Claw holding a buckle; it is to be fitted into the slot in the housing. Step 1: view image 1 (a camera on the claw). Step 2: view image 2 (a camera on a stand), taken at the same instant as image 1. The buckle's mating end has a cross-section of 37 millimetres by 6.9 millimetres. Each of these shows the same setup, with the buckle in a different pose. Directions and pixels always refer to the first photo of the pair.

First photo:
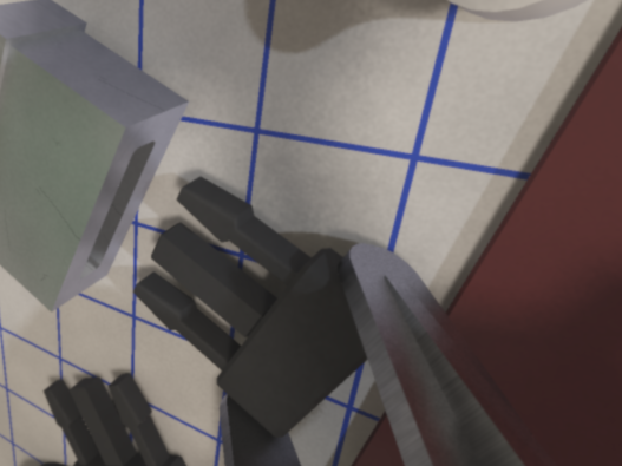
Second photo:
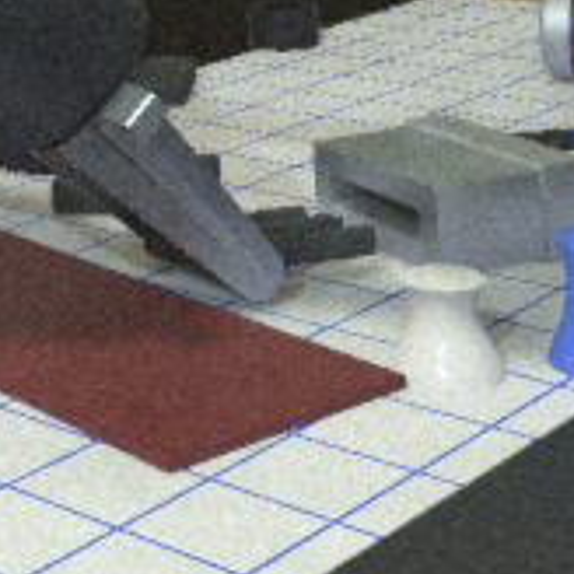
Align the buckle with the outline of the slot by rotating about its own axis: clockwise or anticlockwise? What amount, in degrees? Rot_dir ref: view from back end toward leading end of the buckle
Clockwise, 5 deg
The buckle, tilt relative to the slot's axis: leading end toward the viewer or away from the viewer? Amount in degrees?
Away, 2 deg
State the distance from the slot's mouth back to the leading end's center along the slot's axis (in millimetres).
11 mm

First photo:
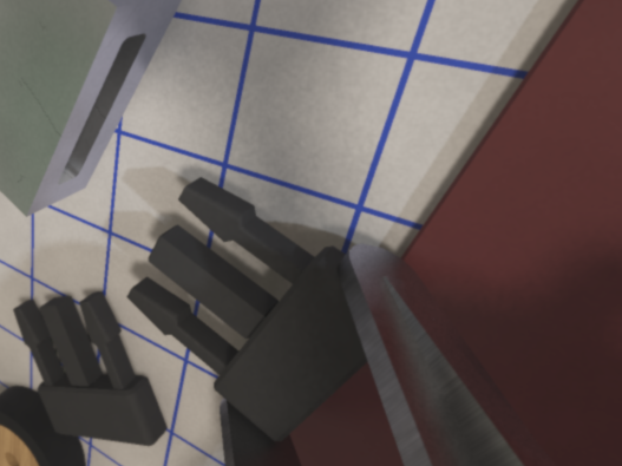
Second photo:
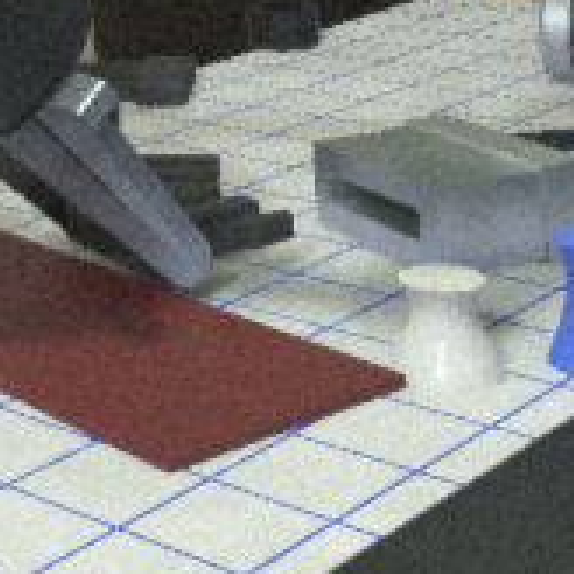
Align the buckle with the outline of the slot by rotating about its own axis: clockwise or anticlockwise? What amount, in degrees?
0 deg
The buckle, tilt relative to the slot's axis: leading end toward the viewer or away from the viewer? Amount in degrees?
Away, 3 deg
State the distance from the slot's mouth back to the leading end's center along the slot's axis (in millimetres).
26 mm

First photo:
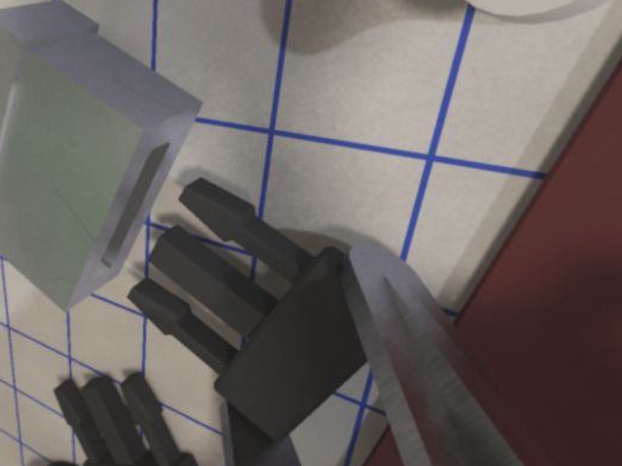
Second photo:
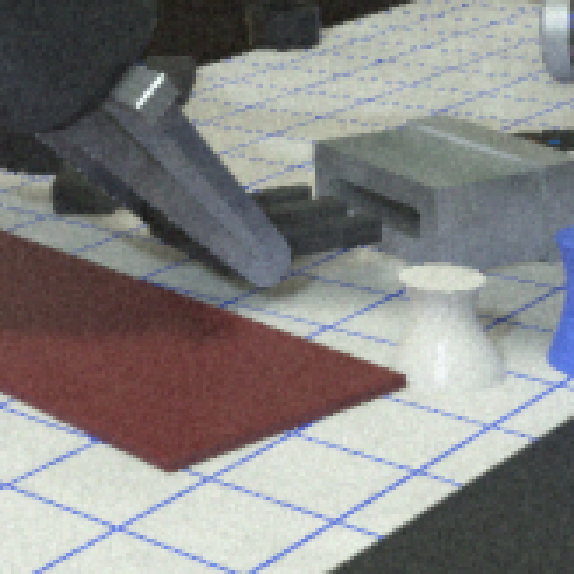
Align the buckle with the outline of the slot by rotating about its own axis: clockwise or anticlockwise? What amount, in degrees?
0 deg
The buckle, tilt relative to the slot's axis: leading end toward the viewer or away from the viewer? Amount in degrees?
0 deg
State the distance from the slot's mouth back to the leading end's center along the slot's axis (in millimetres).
9 mm

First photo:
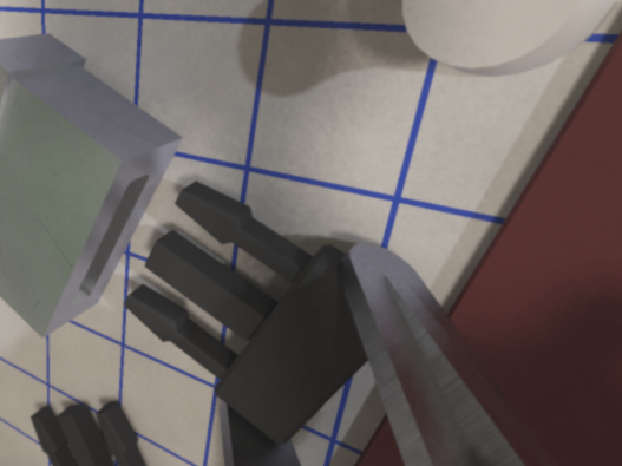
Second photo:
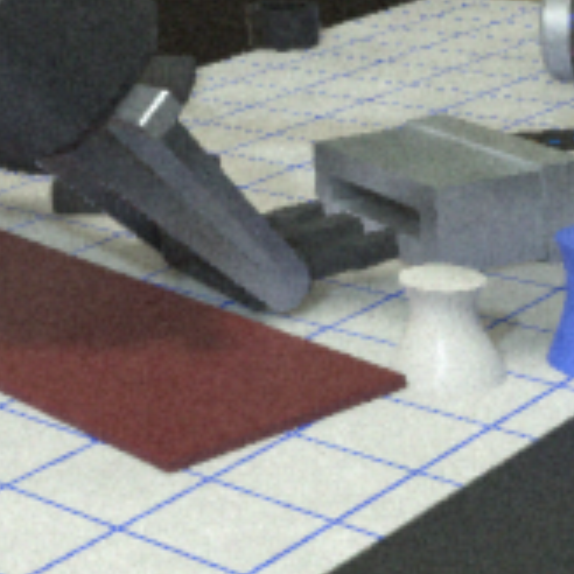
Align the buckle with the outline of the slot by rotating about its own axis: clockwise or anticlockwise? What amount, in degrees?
Clockwise, 1 deg
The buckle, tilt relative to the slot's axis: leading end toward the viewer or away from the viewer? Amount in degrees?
Toward, 2 deg
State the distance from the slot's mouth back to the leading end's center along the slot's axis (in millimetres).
10 mm

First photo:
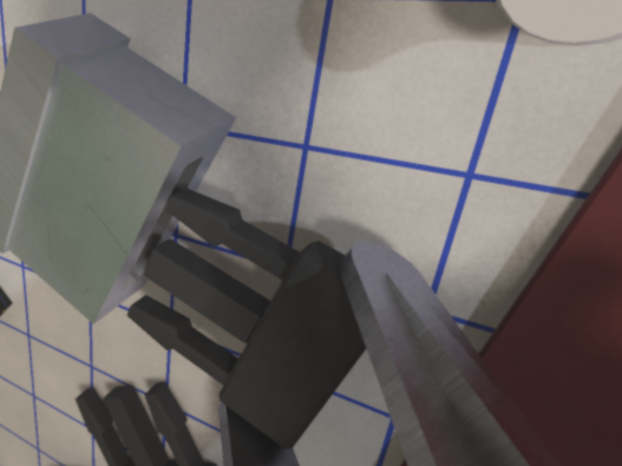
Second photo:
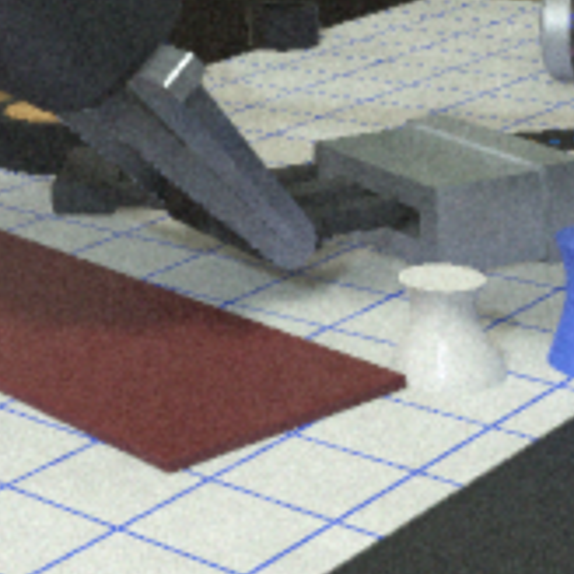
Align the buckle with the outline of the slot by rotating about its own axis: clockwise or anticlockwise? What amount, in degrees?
Anticlockwise, 3 deg
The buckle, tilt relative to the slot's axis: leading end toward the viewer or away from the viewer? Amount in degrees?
Away, 5 deg
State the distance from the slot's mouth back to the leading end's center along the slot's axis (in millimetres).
3 mm

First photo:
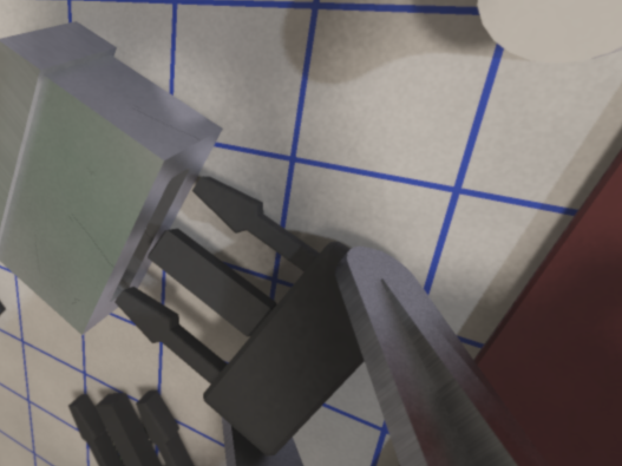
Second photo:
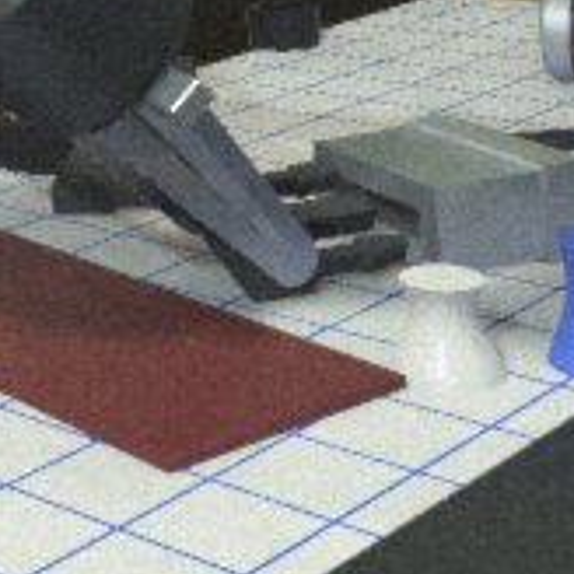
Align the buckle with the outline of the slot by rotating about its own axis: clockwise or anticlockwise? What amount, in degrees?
Anticlockwise, 23 deg
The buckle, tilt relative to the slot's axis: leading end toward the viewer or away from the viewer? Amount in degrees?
0 deg
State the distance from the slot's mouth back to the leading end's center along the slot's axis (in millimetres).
3 mm
